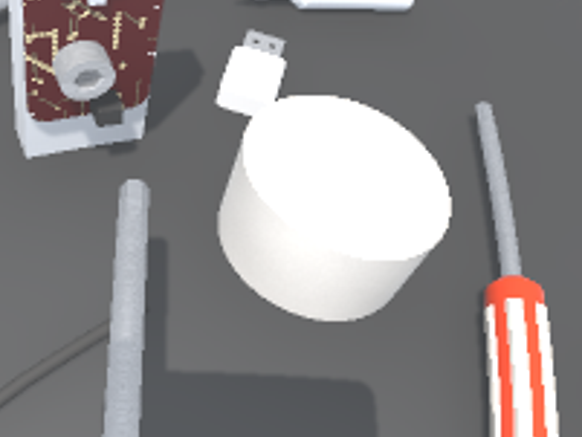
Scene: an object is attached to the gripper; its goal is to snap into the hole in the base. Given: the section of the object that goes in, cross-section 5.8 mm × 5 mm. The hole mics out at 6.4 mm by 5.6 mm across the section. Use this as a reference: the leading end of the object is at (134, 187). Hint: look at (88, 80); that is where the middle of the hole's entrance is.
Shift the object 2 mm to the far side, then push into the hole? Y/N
No. Tilt the object's tail end 16 deg right and 12 deg to the far side, pivoting on its tip. Turn it 2 deg clockwise, as seen from its tail end. Then make that move, and push it straight in.

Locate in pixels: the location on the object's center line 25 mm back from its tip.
(129, 279)

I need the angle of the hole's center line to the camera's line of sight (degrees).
45

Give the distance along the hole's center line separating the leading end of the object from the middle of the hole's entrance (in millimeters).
36

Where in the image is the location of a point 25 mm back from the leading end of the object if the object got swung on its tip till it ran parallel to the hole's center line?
(173, 285)

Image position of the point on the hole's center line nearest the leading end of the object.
(134, 192)

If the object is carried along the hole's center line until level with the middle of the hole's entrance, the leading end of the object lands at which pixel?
(87, 75)
